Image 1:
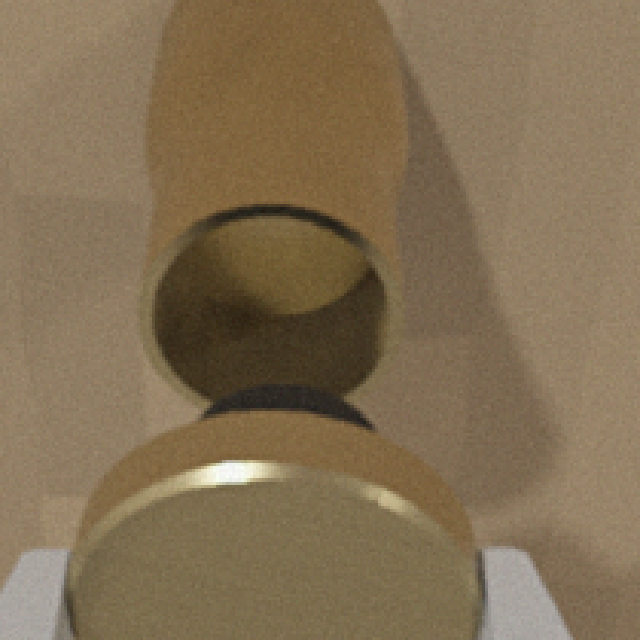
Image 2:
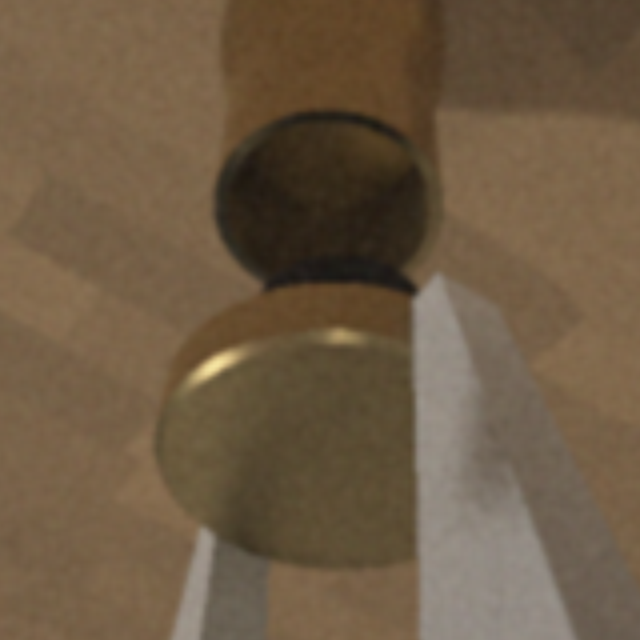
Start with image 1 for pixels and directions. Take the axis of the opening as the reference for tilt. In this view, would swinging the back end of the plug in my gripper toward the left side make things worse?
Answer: Yes
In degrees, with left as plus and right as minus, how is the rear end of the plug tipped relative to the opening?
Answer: +2°
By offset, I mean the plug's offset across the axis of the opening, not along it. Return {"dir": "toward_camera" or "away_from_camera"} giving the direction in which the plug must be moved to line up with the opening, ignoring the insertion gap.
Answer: {"dir": "toward_camera"}
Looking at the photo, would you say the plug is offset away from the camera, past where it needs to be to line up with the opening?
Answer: Yes
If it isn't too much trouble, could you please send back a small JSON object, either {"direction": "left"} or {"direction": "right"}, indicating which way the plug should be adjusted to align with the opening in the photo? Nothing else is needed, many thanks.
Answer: {"direction": "left"}
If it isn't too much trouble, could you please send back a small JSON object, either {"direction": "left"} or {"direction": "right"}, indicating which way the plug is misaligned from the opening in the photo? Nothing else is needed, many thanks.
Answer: {"direction": "right"}
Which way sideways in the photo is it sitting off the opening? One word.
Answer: right
